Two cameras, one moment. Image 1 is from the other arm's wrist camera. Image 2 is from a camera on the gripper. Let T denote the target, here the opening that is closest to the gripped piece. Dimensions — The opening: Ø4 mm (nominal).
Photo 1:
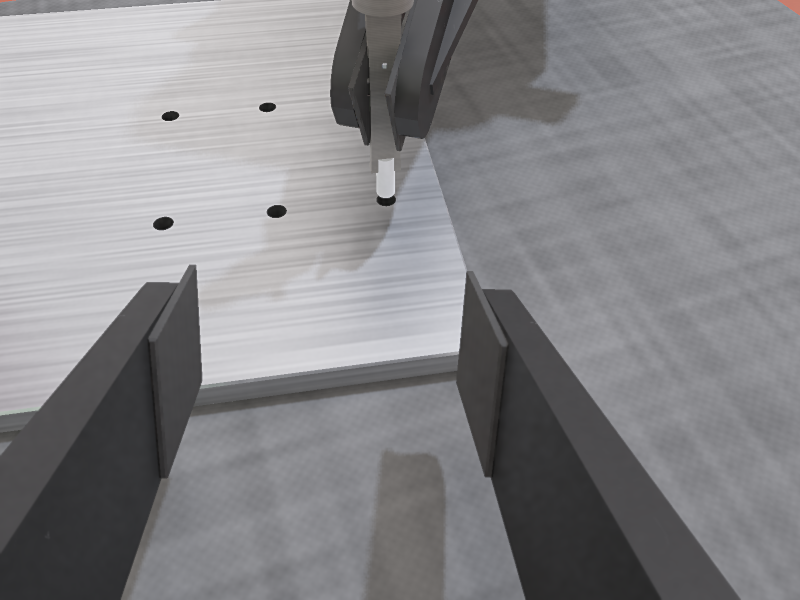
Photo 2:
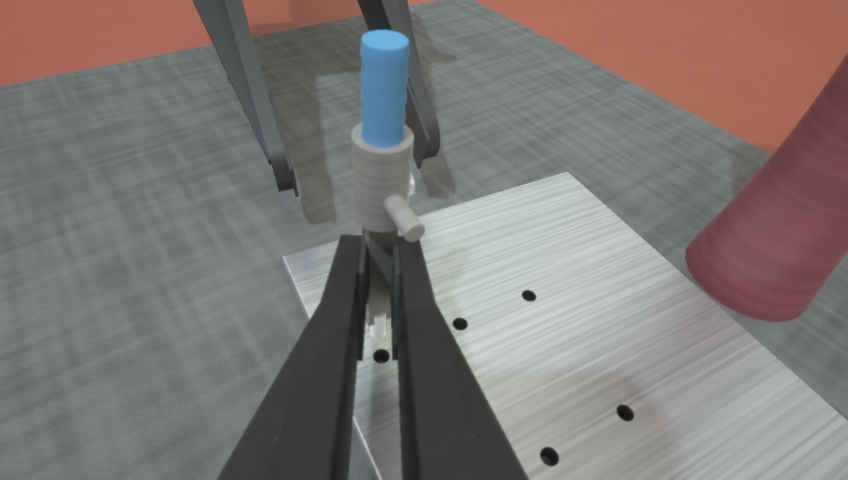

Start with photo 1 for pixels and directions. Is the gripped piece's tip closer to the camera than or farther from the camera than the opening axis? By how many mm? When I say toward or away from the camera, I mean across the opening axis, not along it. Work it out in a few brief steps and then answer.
Photo 1: lower end at x=385, y=192, opening at x=386, y=199
Photo 2: lower end at x=377, y=333, opening at x=381, y=356
Let g be the gap along the axis, d the offset away from photo 1's camera, and s the offset to the right in photo 1
s ≈ -0.1 mm
In photo 1 it looks 1.4 mm out along the axis: 0.76 g + 0.65 d = 1.4
In photo 2 it looks 5.3 mm out along the axis: 0.51 g - 0.82 d - 0.26 s = 5.3
Solving: g = 4.8 mm, d = -3.5 mm
Final answer: closer, 3.5 mm
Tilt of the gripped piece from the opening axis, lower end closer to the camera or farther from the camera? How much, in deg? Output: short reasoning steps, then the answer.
If it were straight, the gripped piece would be seen about 50° from end-on
It's seen about 50° from end-on
Its top leans 50 - 50 = 0°
Final answer: 0°
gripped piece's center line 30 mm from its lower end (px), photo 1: x=383, y=50
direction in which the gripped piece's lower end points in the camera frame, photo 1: [0.00, 0.67, 0.74]
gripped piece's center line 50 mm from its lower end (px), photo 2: x=382, y=159
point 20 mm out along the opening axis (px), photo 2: x=382, y=305
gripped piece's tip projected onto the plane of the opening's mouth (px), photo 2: x=377, y=344
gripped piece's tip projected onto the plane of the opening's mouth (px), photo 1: x=386, y=210
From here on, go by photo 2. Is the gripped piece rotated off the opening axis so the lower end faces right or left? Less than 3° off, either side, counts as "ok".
ok
